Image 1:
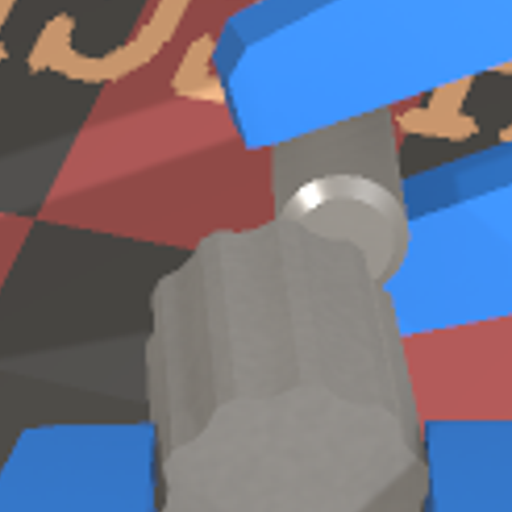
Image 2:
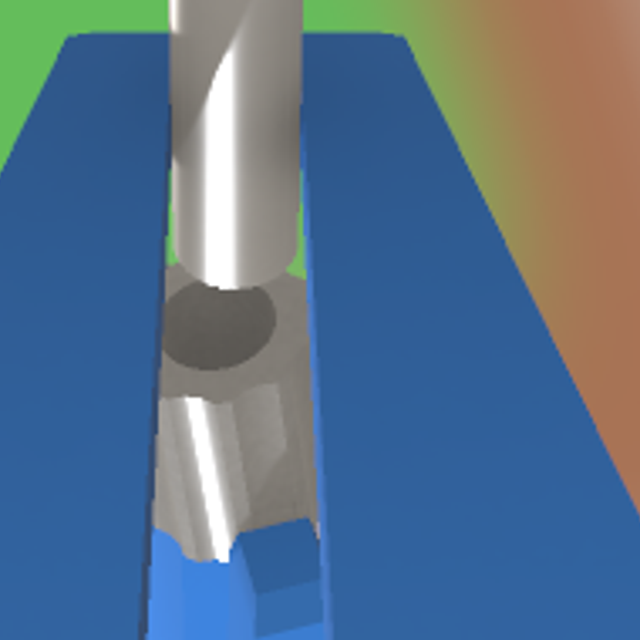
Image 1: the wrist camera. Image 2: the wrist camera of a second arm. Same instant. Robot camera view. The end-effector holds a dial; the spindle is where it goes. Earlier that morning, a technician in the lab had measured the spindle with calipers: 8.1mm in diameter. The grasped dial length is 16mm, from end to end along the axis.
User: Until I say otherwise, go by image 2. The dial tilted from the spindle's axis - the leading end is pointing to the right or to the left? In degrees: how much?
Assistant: Left, 7°
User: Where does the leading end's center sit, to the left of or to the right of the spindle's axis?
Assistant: Left
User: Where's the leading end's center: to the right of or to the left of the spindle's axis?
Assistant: Left
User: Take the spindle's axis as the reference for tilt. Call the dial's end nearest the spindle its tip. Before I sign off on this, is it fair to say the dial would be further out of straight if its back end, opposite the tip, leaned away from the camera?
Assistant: No
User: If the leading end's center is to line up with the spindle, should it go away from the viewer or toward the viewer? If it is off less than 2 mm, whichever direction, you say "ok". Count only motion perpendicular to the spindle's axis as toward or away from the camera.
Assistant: Toward
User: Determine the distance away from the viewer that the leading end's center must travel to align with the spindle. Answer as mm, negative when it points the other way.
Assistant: -4.4
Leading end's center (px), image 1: [270, 328]
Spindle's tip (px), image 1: [343, 244]
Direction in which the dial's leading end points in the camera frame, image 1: [-0.07, -0.35, 0.93]
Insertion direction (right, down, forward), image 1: [-0.01, -0.25, 0.97]
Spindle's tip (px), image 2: [235, 251]
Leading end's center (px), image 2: [216, 322]
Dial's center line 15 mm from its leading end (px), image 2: [241, 473]
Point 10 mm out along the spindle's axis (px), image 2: [235, 359]
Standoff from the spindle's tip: 11.3 mm
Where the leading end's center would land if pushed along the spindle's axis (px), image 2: [215, 201]
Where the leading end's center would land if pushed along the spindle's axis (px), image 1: [267, 242]
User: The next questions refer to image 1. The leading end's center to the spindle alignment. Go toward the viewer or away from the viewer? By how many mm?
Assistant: Away, 0.4 mm
